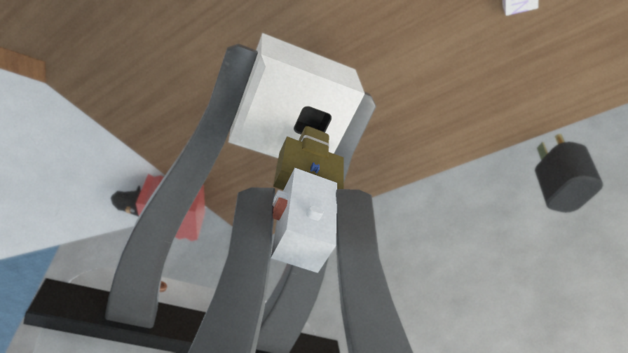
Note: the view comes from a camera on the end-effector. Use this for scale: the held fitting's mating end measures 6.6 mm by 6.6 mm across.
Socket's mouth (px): [312, 123]
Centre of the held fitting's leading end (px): [312, 139]
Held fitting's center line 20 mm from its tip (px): [308, 191]
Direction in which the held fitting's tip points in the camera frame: [0.05, -0.63, 0.78]
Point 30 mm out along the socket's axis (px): [322, 190]
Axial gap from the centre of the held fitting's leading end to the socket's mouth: 5.6 mm
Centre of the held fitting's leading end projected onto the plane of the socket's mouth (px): [311, 129]
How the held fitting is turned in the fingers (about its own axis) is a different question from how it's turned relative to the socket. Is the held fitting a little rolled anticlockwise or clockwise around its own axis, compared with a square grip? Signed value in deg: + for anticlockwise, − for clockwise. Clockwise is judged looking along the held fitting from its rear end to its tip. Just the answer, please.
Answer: -21.2
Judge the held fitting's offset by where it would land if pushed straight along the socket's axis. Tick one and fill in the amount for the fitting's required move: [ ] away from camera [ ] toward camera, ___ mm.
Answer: Toward camera, 1.6 mm
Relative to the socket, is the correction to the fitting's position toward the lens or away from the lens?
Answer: Toward the lens
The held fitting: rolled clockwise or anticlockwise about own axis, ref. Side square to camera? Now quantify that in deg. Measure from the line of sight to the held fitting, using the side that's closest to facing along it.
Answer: 18.4 deg clockwise
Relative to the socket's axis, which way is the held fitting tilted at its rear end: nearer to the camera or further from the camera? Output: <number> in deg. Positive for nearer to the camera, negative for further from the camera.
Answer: -3.8
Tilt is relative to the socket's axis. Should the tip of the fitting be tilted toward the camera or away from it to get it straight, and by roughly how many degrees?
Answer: Away from the camera, 3.8°
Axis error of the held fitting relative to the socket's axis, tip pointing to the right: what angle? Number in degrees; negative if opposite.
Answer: +7.5
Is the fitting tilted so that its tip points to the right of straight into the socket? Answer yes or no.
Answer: yes
